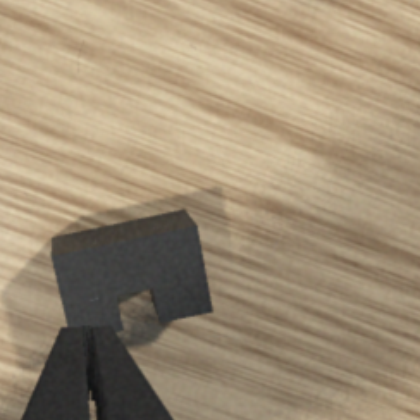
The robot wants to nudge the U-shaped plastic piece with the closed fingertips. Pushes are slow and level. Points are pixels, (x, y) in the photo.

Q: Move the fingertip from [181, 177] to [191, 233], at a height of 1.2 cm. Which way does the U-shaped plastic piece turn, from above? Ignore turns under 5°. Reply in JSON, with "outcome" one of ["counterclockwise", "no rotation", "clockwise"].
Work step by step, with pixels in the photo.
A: In the photo, it goes mostly down.
The center of mass is at [128, 270].
The push's line passes right of the center of mass.
Pushing down, right of the center of mass, turns it clockwise.
Answer: {"outcome": "clockwise"}
